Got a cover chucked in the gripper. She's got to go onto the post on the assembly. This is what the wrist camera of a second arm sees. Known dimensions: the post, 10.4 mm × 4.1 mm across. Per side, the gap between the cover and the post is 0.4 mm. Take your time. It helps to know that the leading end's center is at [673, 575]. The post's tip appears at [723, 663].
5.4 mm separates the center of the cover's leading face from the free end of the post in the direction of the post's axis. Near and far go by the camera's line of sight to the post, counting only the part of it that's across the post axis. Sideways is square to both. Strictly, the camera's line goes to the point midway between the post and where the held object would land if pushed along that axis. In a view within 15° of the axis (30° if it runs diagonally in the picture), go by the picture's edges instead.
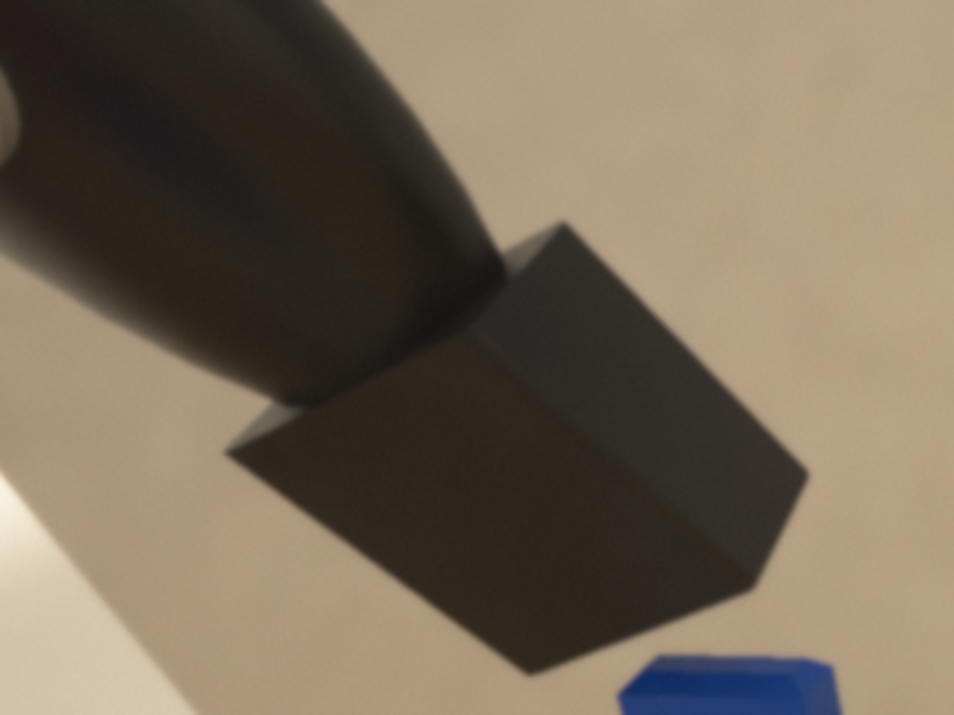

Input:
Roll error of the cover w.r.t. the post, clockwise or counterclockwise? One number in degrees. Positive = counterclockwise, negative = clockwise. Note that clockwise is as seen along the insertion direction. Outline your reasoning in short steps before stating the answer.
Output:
Across its leading end, its midline runs from [637, 639] to [706, 517]
Matched to the post, that would run from [642, 637] to [702, 519]
So it's rolled about 3° clockwise
Final answer: -3

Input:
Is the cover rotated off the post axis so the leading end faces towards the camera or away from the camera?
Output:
Away

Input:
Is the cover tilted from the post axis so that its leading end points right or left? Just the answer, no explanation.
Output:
Right

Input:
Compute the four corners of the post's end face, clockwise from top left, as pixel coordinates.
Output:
[639, 670], [658, 653], [805, 657], [790, 673]

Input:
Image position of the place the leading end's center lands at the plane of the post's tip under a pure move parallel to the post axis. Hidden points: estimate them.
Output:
[695, 663]
